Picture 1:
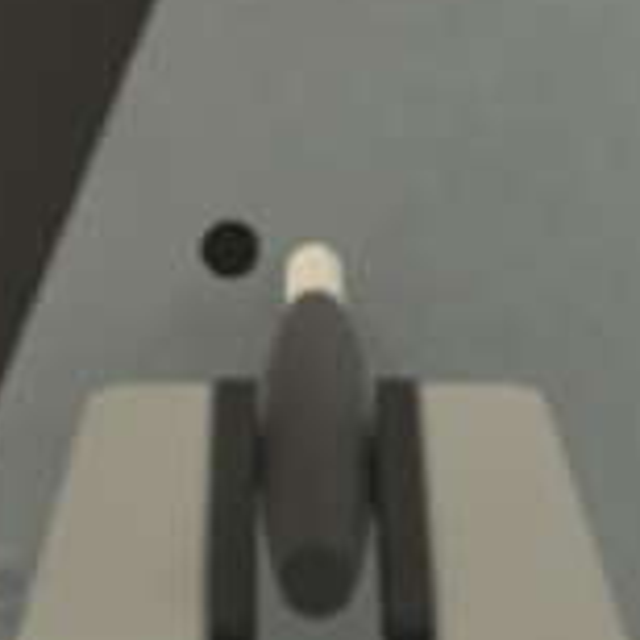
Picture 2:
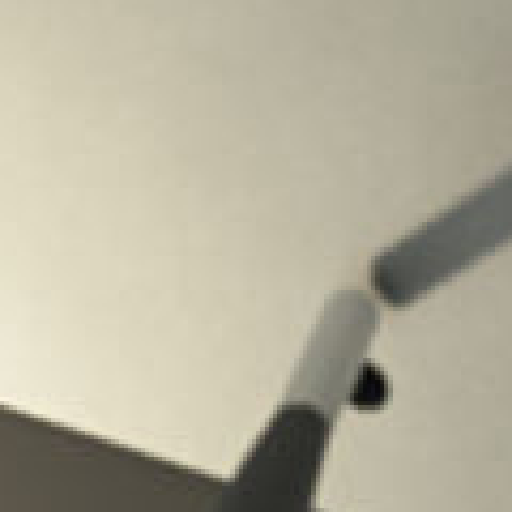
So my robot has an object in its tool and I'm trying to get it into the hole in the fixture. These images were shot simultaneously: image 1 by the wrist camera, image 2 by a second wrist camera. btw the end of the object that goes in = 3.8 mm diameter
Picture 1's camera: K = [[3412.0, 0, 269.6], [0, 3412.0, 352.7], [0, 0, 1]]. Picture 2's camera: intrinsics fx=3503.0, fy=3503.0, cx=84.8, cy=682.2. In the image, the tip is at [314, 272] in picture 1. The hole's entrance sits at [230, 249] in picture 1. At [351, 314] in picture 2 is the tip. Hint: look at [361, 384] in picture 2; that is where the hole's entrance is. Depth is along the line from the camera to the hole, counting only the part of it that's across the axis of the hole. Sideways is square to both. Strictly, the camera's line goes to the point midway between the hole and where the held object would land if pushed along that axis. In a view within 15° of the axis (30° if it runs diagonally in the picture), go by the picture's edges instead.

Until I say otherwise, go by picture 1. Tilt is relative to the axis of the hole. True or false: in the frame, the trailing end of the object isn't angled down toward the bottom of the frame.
False

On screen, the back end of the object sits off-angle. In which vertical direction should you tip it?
Up

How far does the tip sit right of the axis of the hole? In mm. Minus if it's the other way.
5.7

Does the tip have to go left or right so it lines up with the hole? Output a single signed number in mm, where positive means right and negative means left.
-5.7

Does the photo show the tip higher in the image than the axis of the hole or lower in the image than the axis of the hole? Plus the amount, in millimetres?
1.6 mm lower

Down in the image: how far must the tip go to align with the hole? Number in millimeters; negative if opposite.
-1.6
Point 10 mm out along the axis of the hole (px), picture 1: [228, 241]
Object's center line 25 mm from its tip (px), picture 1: [315, 350]
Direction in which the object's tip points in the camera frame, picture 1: [0.01, -0.21, 0.98]
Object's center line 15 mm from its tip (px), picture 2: [301, 427]
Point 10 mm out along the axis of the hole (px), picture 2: [294, 461]
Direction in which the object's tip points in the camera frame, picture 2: [0.26, -0.54, 0.80]
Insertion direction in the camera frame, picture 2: [0.47, -0.54, 0.70]
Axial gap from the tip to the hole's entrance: 1.4 mm
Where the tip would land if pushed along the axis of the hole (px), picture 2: [361, 303]
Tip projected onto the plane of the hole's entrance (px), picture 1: [314, 273]
